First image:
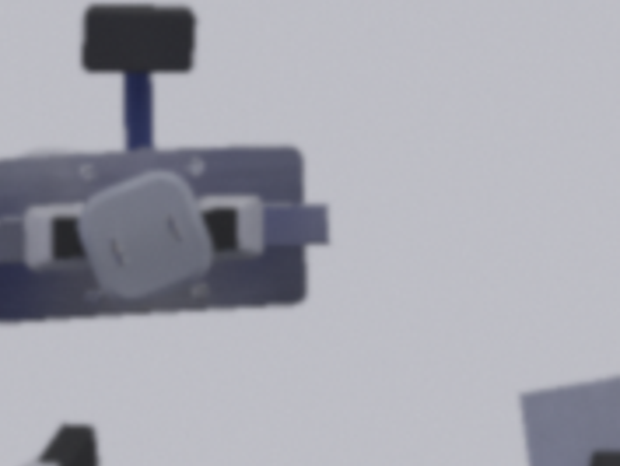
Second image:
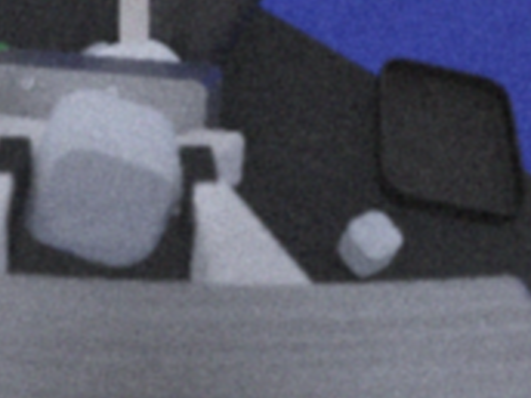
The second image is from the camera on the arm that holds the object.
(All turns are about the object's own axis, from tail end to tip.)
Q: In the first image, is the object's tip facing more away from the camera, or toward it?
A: Toward
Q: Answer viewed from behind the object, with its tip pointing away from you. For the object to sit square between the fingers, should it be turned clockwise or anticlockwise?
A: Anticlockwise
